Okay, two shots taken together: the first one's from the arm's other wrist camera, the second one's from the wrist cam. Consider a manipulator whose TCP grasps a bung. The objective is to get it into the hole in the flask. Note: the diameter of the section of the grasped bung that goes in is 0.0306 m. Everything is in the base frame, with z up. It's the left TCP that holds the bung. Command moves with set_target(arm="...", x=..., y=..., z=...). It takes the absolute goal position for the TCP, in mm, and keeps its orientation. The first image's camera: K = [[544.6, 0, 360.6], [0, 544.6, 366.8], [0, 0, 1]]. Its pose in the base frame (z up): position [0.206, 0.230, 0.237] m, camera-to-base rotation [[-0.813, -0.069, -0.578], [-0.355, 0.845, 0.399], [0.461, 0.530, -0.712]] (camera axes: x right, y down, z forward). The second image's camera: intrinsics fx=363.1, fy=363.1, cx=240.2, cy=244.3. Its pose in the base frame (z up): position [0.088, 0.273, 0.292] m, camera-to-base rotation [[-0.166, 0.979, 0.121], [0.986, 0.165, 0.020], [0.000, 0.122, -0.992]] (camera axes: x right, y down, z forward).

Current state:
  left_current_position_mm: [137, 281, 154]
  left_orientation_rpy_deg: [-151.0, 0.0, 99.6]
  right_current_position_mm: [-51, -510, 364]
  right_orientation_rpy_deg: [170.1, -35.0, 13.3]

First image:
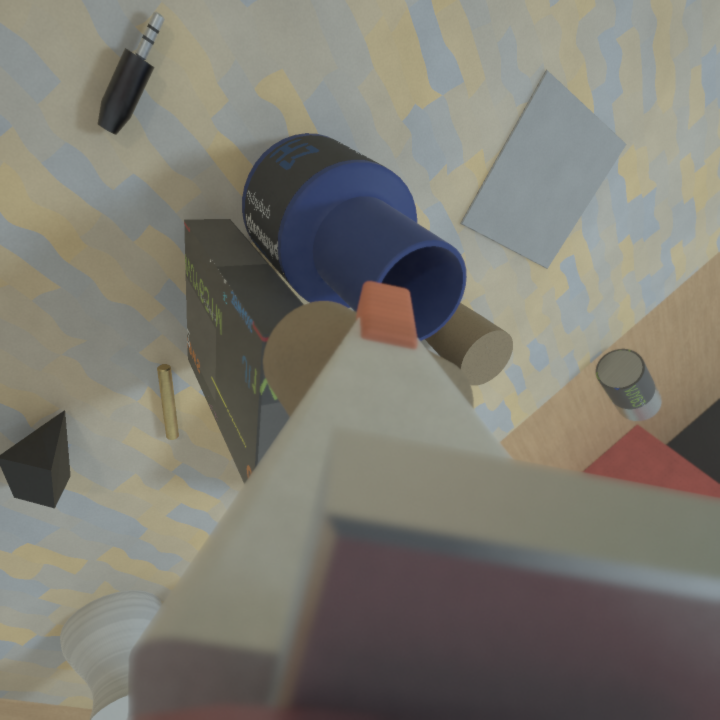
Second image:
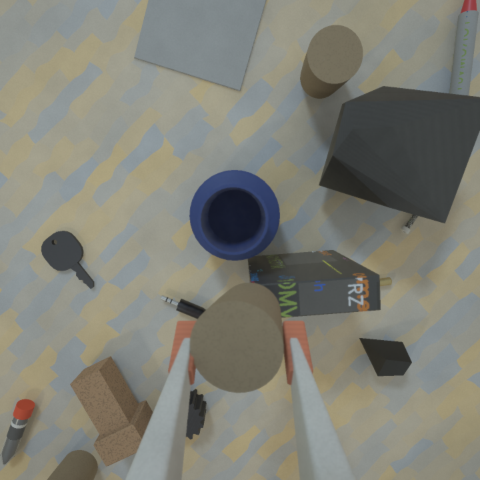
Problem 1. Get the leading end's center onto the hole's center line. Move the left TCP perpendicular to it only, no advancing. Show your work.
Now at [137, 281, 154]
Move by [-39, -14, 0]
x: 137 - 39 = 98
y: 281 - 14 = 267
z: 154 + 0 = 154
So: set_target(arm="left", x=98, y=267, z=154)
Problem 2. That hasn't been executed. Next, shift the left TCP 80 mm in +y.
set_target(arm="left", x=137, y=361, z=154)
